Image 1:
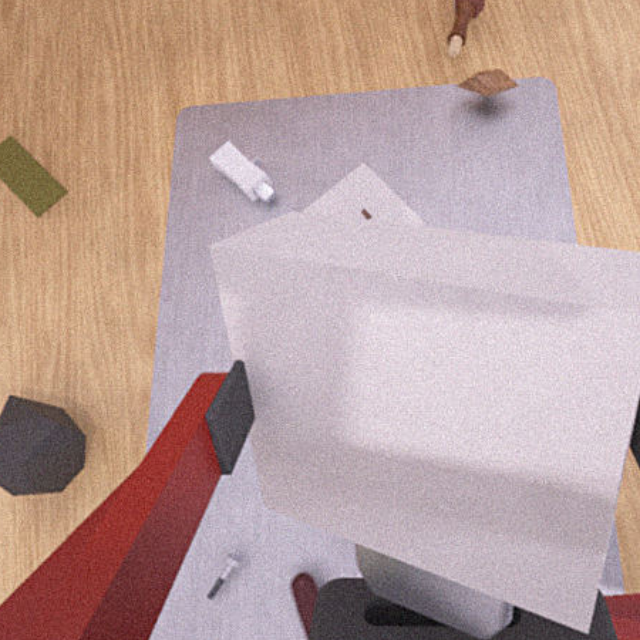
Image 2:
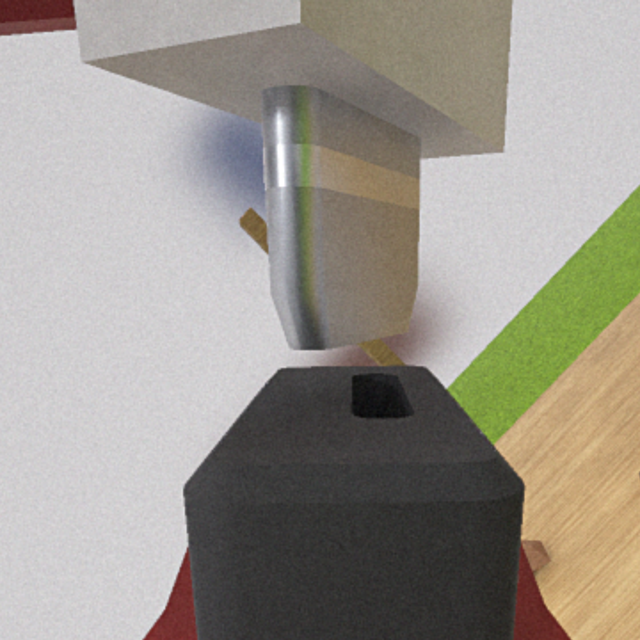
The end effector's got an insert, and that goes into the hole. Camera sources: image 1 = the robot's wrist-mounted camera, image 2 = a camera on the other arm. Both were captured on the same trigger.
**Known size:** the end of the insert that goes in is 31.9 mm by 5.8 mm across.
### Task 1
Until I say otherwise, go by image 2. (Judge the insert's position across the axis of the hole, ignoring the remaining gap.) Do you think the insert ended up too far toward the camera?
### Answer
No

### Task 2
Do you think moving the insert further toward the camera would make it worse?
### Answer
No

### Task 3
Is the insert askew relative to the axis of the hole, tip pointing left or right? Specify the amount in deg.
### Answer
0°

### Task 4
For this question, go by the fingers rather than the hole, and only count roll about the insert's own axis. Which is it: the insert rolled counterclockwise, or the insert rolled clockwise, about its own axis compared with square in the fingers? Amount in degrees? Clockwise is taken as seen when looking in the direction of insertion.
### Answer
Clockwise, 25°

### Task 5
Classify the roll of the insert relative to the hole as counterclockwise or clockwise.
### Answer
Clockwise
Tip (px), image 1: [430, 605]
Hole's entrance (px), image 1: [441, 612]
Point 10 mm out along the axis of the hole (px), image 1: [441, 579]
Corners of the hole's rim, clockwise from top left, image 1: [366, 598], [517, 599], [521, 627], [363, 626]
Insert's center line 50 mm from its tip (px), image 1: [427, 391]
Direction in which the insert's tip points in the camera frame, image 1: [0.03, 0.88, 0.48]
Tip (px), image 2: [355, 339]
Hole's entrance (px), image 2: [378, 392]
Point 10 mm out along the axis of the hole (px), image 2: [378, 302]
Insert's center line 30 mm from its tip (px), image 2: [352, 38]
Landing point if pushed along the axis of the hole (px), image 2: [355, 389]
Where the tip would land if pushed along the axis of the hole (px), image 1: [431, 624]

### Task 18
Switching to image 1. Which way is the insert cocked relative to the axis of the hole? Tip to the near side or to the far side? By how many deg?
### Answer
0°

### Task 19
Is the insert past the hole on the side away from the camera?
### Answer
No

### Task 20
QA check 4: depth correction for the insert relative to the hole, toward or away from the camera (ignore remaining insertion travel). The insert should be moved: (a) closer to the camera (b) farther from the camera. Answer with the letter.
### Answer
b
